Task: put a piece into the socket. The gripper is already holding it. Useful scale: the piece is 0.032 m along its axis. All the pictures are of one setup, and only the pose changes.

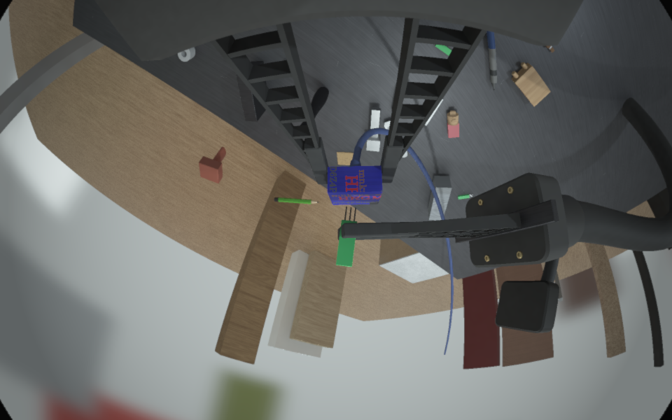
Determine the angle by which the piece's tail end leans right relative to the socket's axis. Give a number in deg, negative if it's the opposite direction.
-7
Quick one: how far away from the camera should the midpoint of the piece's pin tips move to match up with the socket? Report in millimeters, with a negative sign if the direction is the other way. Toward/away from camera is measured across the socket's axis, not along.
+1
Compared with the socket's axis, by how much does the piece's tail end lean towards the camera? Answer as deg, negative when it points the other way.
0
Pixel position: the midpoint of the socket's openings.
(356, 197)
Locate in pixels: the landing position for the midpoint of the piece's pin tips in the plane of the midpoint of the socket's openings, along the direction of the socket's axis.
(351, 196)

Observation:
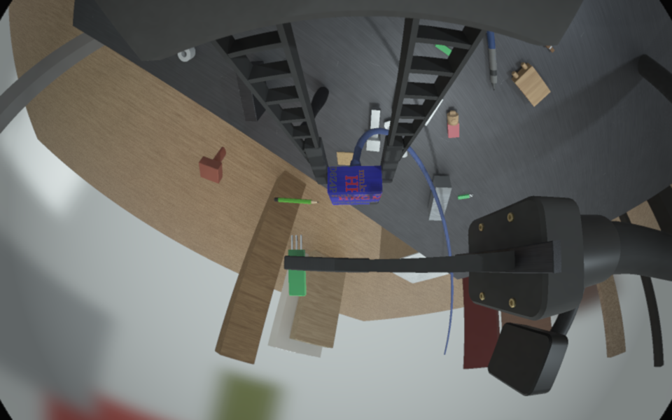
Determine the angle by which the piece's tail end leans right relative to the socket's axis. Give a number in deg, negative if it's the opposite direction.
+2
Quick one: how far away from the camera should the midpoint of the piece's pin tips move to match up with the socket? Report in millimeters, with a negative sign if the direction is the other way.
+2
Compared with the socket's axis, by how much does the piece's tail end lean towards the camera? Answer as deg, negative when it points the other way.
-2
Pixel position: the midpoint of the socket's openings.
(356, 197)
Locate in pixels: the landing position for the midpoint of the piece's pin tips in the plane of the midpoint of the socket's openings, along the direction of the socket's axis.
(297, 195)

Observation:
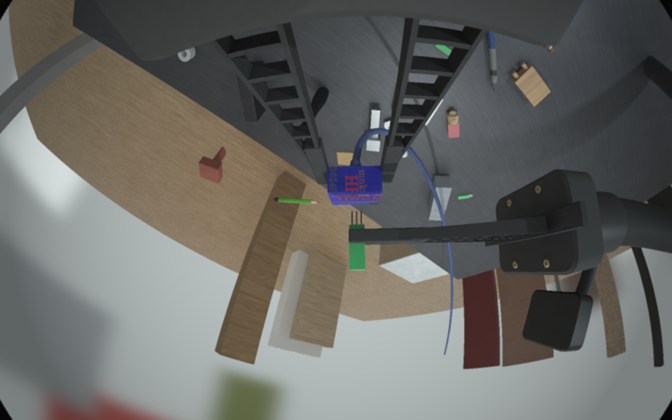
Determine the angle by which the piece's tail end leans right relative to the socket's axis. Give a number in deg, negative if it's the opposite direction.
0
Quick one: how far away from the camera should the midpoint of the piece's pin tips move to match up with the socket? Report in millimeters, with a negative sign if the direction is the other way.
0
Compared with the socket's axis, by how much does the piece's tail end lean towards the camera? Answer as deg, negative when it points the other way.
0
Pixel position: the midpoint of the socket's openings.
(356, 197)
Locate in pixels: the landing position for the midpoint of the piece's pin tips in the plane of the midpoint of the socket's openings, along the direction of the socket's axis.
(356, 197)

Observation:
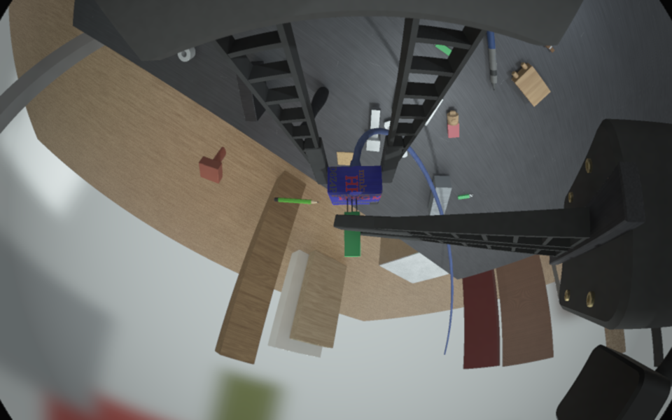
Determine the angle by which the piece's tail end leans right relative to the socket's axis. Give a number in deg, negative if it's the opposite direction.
0
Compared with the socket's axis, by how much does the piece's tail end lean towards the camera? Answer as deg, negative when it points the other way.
-1
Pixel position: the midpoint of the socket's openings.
(356, 197)
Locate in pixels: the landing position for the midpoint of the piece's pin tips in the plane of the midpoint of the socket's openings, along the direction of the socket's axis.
(351, 197)

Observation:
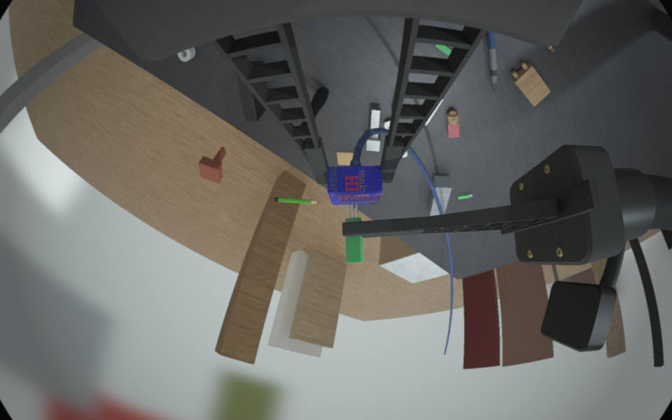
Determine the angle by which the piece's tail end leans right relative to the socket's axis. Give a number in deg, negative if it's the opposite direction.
+1
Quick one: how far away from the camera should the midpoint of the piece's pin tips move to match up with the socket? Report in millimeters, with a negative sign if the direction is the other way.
-1
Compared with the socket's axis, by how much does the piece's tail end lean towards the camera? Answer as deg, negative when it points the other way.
-1
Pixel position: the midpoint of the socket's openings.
(356, 197)
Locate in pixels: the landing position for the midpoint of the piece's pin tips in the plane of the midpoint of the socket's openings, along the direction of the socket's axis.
(352, 197)

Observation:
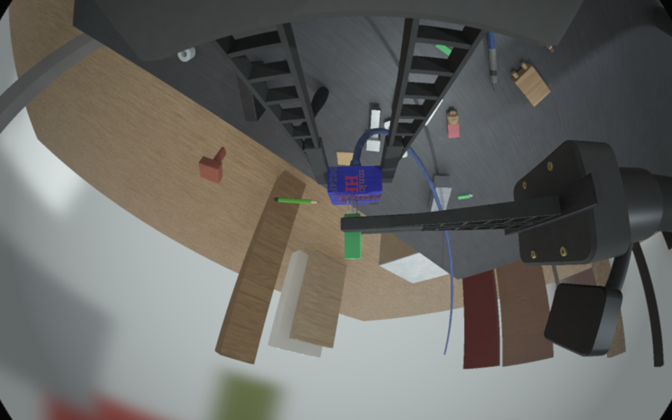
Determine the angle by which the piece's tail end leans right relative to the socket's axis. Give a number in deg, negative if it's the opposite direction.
0
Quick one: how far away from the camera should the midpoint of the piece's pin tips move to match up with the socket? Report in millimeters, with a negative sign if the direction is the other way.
0
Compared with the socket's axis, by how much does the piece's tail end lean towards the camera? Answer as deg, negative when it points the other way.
0
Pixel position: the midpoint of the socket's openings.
(356, 197)
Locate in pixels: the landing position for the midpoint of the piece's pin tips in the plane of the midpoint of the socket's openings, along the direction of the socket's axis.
(352, 197)

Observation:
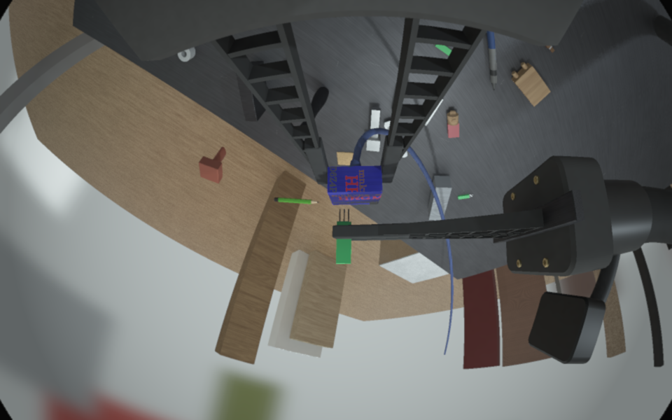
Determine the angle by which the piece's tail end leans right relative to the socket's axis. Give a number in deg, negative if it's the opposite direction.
-1
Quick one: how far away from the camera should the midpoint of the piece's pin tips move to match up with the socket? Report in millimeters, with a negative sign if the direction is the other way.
-9
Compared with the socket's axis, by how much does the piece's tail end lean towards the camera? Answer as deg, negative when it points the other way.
0
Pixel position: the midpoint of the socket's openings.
(356, 197)
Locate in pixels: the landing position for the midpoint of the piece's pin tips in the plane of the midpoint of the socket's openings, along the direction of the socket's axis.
(344, 201)

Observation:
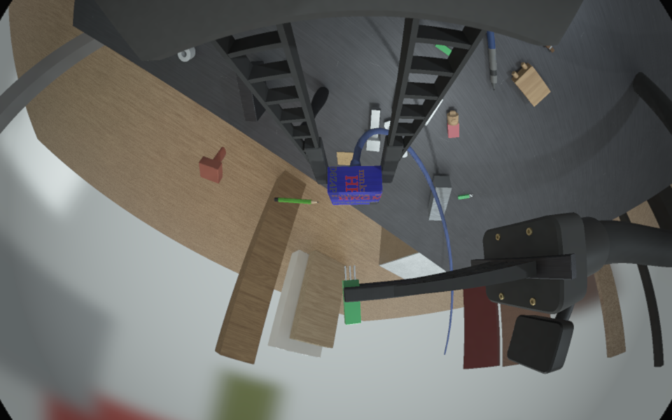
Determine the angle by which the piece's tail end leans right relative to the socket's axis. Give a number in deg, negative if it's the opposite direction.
+3
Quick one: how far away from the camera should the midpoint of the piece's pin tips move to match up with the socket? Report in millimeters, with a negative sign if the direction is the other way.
0
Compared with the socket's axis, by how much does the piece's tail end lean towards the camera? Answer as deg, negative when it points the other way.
-2
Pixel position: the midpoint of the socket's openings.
(356, 197)
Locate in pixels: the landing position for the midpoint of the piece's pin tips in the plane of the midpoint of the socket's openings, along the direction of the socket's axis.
(349, 197)
